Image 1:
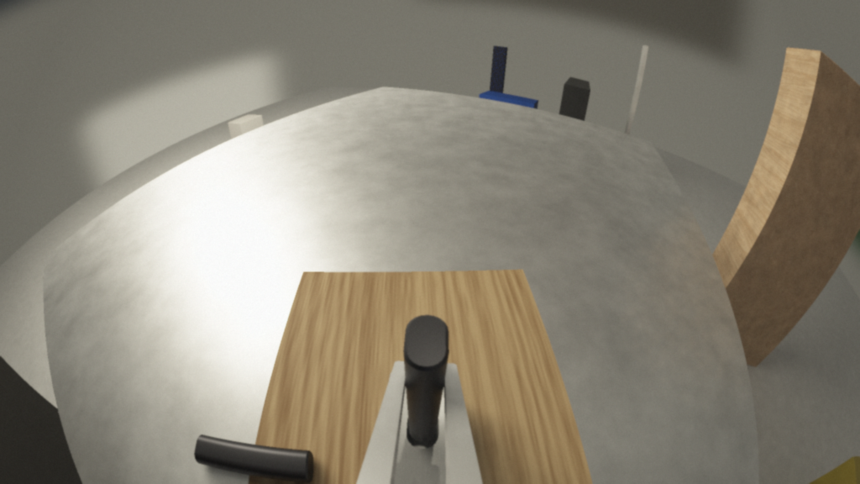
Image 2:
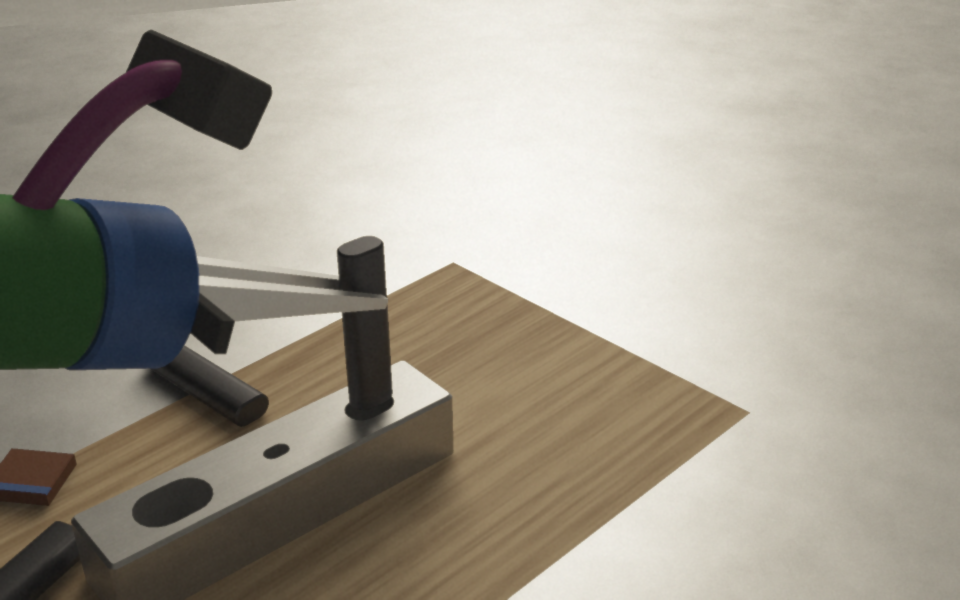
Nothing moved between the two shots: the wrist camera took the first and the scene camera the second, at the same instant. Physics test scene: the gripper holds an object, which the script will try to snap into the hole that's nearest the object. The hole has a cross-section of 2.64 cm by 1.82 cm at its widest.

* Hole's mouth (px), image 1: [422, 427]
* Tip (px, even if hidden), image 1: [422, 423]
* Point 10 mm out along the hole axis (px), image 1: [423, 422]
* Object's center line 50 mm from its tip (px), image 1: [424, 387]
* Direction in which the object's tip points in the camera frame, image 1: [-0.03, 0.79, 0.61]
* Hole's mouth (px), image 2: [369, 405]
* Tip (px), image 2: [371, 399]
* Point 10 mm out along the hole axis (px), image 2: [368, 389]
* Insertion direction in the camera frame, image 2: [0.01, 0.85, 0.53]
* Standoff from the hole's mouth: 3.4 mm
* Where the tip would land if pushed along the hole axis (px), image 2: [371, 404]
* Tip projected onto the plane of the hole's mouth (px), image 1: [422, 425]
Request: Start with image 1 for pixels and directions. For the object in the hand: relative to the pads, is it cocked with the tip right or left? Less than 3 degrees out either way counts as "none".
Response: none
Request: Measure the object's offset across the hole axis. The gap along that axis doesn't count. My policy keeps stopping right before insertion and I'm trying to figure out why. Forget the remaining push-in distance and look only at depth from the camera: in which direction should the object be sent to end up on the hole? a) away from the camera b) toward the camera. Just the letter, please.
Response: b
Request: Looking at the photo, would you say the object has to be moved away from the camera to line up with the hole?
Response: No
